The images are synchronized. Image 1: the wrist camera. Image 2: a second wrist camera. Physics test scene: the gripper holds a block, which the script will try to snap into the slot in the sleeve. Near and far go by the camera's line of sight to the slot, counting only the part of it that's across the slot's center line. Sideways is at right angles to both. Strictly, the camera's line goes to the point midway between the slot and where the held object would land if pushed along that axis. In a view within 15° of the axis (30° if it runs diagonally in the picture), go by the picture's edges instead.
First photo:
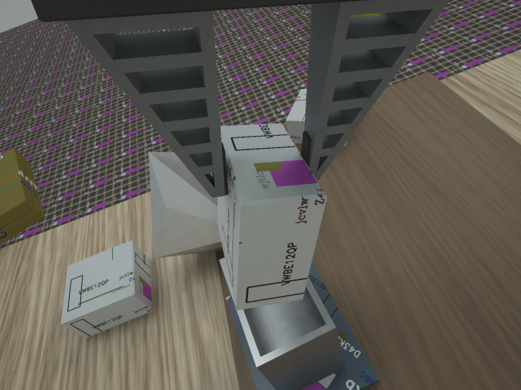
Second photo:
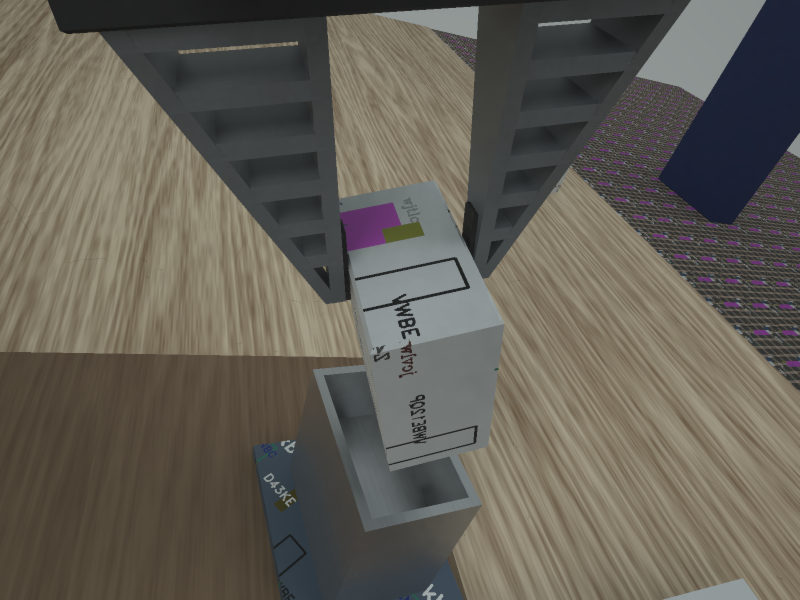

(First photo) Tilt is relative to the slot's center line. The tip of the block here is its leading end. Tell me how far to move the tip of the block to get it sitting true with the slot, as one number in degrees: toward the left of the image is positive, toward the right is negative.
-21°
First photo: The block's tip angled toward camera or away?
toward
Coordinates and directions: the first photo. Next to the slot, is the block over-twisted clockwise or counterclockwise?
clockwise
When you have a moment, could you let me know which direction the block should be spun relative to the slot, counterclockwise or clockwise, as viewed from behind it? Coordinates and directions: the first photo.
Counterclockwise
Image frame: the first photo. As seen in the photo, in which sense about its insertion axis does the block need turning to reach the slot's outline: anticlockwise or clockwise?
anticlockwise
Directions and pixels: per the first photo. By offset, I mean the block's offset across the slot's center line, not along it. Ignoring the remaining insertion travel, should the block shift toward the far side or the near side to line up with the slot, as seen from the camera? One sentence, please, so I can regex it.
It should shift toward the near side.
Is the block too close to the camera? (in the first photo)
No.
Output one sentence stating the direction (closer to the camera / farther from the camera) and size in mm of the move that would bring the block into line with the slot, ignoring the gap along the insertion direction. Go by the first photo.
Move it 2 mm closer to the camera.
